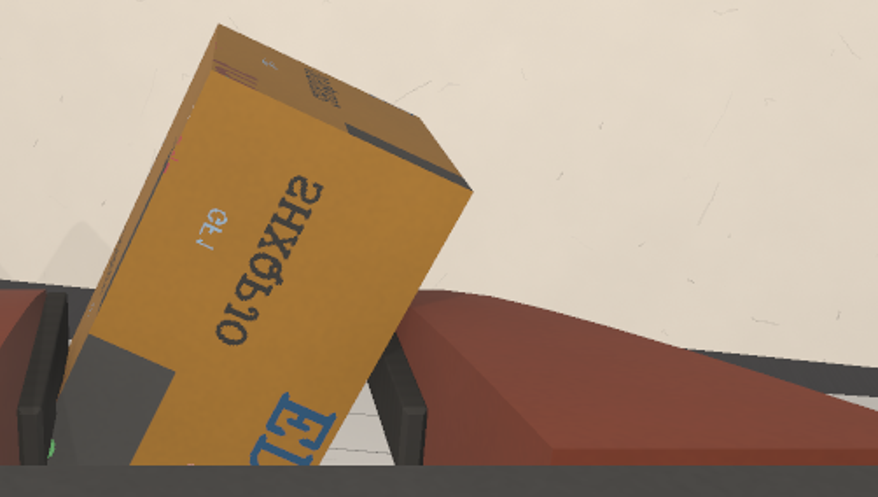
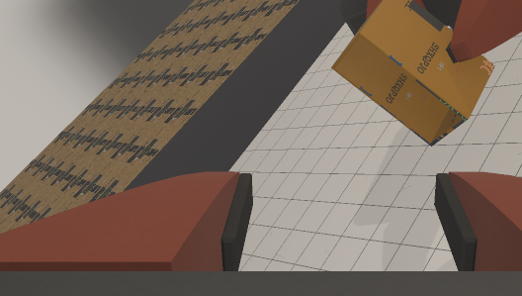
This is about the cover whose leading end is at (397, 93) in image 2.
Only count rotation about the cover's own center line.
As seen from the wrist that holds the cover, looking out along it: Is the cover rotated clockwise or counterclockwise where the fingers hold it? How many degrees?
24° clockwise
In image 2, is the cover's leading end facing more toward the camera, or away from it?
Toward
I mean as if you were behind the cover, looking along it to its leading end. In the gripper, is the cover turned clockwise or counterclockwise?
Clockwise
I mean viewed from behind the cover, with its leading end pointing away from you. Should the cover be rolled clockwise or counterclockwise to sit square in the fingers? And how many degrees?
24° counterclockwise
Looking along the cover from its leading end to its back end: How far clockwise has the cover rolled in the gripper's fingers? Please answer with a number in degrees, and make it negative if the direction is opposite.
-24
